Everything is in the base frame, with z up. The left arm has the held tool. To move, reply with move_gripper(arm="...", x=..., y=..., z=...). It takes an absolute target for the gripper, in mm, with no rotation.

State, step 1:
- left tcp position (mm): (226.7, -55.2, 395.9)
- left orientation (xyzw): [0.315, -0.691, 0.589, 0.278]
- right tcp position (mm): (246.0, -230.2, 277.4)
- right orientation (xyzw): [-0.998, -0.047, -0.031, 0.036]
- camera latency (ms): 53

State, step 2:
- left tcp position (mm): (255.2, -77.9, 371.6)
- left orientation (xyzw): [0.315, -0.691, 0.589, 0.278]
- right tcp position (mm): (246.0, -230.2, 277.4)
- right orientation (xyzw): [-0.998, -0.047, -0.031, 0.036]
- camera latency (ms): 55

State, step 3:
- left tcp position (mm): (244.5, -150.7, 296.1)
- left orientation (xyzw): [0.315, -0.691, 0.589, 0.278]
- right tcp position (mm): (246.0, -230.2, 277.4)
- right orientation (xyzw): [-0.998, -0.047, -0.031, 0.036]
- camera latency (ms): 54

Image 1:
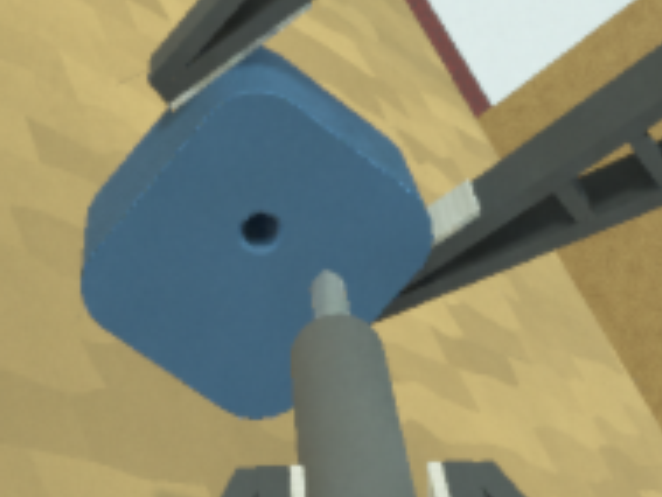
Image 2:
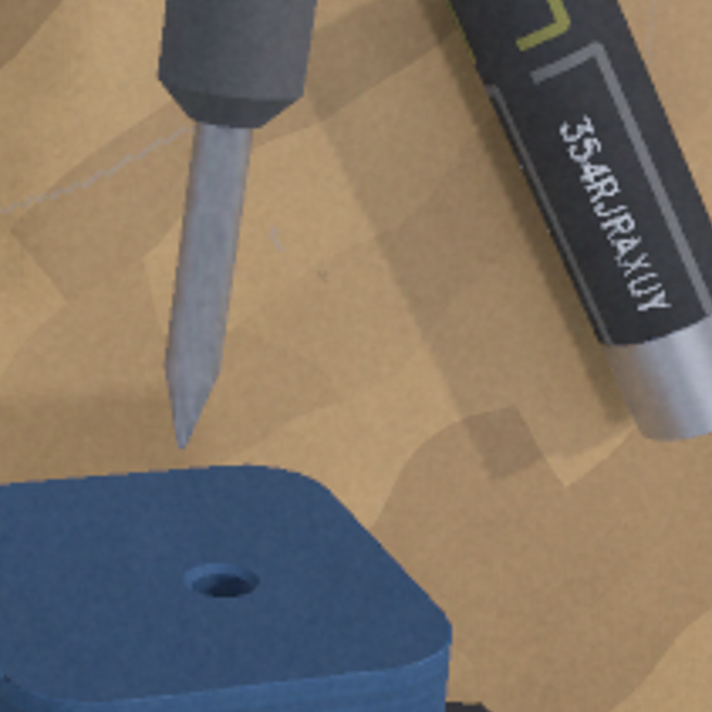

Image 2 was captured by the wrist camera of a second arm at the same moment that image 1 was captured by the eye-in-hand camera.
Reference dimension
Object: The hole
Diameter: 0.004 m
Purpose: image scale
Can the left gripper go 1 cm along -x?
move_gripper(arm="left", x=234.5, y=-150.7, z=296.1)
